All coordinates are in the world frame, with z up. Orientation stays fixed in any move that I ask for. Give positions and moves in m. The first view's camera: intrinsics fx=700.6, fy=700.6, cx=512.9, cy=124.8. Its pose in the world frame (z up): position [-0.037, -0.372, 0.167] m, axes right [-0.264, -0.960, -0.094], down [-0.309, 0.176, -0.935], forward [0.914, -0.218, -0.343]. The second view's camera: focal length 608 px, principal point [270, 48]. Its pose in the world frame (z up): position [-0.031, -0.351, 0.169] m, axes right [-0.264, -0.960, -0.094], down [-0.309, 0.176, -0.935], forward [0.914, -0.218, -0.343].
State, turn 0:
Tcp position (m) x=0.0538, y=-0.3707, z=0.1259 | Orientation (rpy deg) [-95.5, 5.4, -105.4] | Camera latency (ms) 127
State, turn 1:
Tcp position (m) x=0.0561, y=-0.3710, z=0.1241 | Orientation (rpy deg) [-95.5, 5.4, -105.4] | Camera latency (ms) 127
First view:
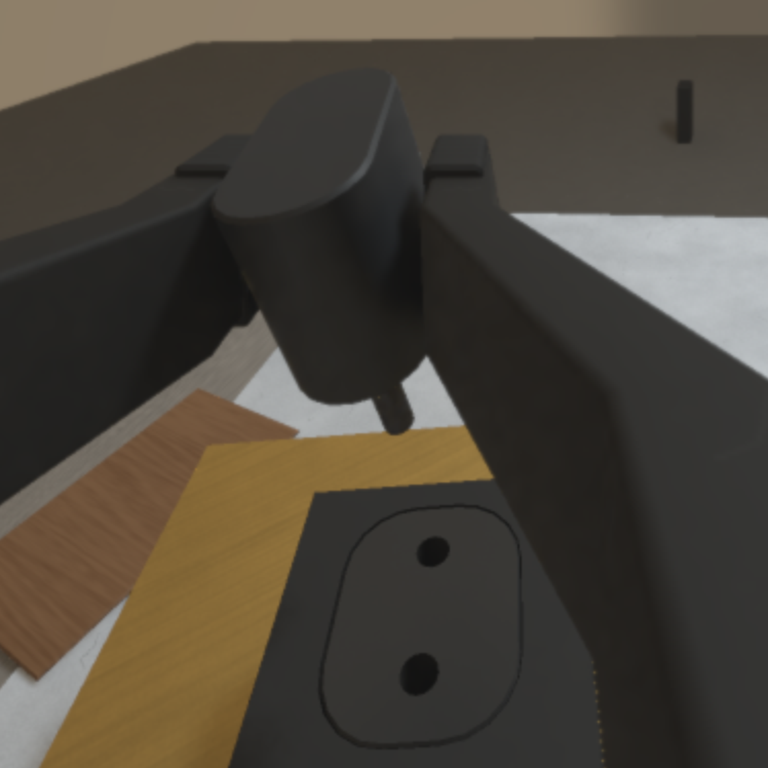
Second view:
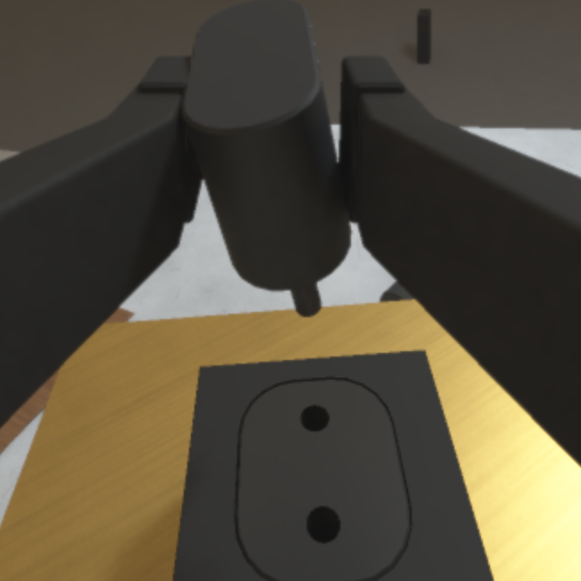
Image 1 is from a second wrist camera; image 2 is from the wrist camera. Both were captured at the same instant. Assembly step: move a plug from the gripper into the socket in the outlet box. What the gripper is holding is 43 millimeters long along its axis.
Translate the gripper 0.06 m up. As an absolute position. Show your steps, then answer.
Now at x=0.0561, y=-0.3710, z=0.1241
Move by x=0.0000, y=0.0000, z=0.0600
x: 0.0561 + 0.0000 = 0.0561
y: -0.3710 + 0.0000 = -0.3710
z: 0.1241 + 0.0600 = 0.1841
Final answer: x=0.0561, y=-0.3710, z=0.1841

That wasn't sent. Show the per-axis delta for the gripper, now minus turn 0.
x=0.0023, y=-0.0003, z=-0.0018
